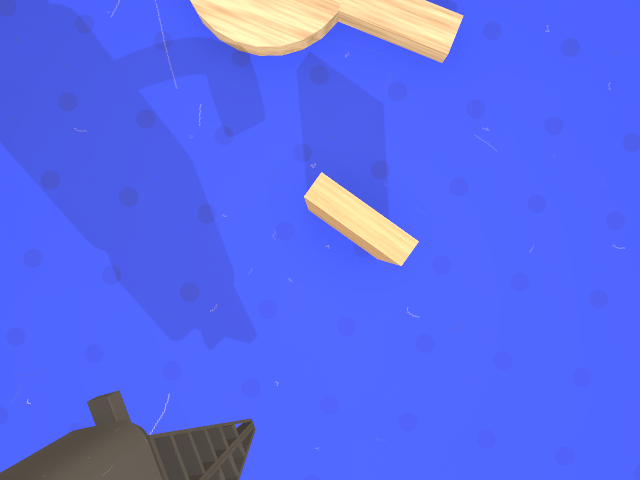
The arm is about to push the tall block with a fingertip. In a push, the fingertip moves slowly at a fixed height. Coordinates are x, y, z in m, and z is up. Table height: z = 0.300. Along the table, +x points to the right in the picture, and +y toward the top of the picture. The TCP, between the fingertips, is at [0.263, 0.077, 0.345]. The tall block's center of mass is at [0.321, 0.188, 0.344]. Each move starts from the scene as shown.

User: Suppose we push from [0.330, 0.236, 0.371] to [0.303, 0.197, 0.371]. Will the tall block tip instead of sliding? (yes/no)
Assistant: yes

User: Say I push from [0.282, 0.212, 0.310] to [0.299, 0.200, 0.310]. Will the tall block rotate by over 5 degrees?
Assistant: No.
